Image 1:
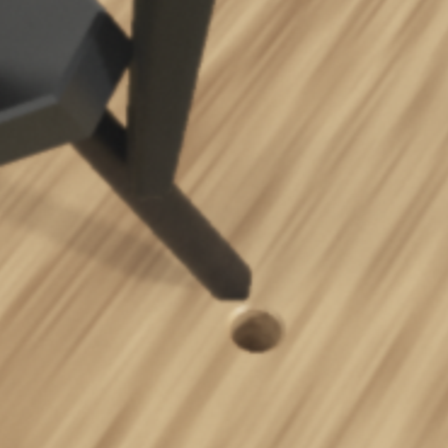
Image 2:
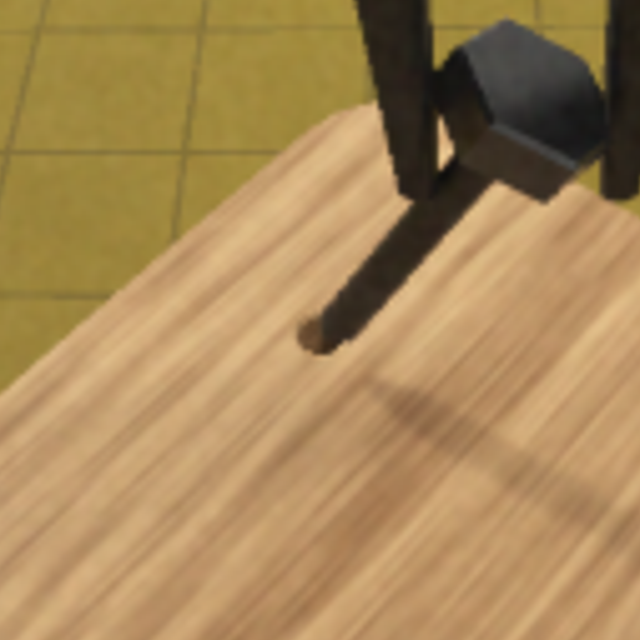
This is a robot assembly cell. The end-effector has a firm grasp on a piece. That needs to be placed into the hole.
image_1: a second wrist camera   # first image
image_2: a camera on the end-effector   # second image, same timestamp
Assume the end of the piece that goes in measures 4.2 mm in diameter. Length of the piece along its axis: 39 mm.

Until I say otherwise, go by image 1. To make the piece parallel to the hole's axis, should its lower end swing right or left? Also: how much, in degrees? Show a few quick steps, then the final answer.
Lower end at (243, 294)
30 mm back along its center line: (74, 110)
If it were straight, that would be at (258, 63)
The difference has a component of 181.0 px left
At about 12.99 px/mm, that's 181.0 / 12.99 = 13.9 mm
Its top leans asin(13.9 / 30) = 28° that way, so its lower end points right
Answer: 28° left
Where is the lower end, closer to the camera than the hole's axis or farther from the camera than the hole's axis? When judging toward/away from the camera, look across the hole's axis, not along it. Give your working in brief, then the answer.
Image 1: lower end at (243, 294), hole at (255, 328)
Image 2: lower end at (327, 337), hole at (320, 334)
Let g be the gap along the axis, d the offset away from image 1's camera, and s the offset to the right in image 1
s ≈ -1.3 mm
In image 1 it looks 2.9 mm out along the axis: 0.57 g + 0.82 d + 0.01 s = 2.9
In image 2 it looks -0.4 mm out along the axis: 0.59 g - 0.76 d + 0.26 s = -0.4
Solving: g = 2.4 mm, d = 1.9 mm
Answer: farther
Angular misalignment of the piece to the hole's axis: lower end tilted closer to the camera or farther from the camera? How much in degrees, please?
6° farther
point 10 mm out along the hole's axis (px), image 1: (261, 261)
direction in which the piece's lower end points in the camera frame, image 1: [0.52, 0.55, 0.65]
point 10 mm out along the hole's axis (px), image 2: (315, 271)
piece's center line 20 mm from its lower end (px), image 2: (427, 222)
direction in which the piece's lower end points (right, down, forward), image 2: [-0.52, 0.61, 0.60]
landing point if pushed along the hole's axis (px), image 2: (329, 351)
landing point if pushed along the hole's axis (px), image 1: (242, 309)
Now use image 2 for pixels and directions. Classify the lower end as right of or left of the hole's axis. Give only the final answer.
right
